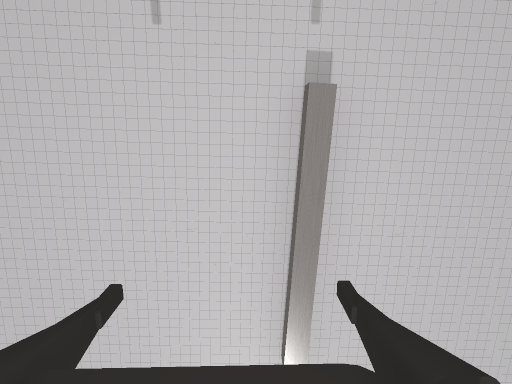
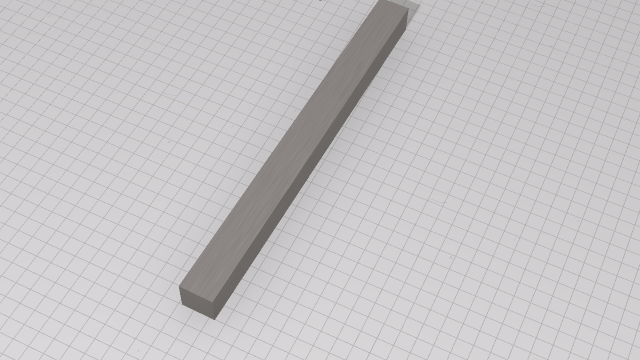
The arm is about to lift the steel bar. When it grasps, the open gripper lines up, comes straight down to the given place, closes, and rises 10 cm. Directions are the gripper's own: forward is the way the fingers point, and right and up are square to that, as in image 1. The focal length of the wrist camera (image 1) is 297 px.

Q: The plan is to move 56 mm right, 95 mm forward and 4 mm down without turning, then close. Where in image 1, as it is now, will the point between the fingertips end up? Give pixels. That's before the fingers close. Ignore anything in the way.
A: (311, 227)

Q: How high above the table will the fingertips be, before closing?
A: 12 mm

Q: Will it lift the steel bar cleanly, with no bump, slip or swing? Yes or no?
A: Yes
